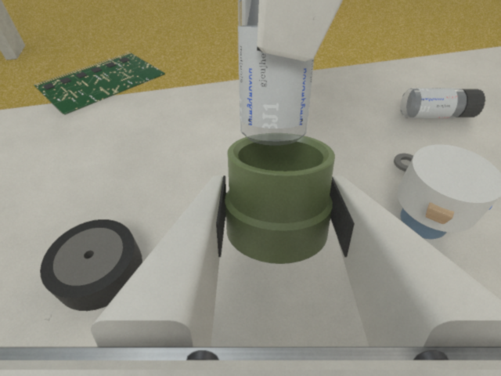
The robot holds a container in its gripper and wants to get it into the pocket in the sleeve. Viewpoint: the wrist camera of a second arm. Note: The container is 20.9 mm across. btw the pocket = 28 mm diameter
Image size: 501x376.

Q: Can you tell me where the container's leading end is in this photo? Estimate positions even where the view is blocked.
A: [273, 135]
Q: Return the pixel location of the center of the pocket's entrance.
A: [280, 150]
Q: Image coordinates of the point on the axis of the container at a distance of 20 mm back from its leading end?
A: [275, 68]
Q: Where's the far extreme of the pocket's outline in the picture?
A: [280, 135]
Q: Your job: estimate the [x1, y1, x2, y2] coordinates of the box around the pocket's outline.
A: [238, 135, 323, 168]
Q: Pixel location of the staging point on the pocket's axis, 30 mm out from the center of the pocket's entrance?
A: [285, 50]
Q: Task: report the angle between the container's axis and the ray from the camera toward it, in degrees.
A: 71°
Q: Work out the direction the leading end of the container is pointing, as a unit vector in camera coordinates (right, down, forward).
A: [0.00, 0.87, 0.49]
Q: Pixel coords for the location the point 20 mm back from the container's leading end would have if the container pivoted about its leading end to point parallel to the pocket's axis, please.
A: [275, 68]
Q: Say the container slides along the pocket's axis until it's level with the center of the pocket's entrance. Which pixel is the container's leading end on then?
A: [272, 151]
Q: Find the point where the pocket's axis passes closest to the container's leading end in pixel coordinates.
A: [281, 134]
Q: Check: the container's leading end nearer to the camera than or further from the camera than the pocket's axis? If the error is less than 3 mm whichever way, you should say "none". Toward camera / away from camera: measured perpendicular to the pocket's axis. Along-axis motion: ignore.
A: none
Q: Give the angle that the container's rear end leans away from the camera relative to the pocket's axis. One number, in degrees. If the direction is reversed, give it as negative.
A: 0
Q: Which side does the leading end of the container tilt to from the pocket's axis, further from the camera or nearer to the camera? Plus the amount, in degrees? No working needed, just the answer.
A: 0°
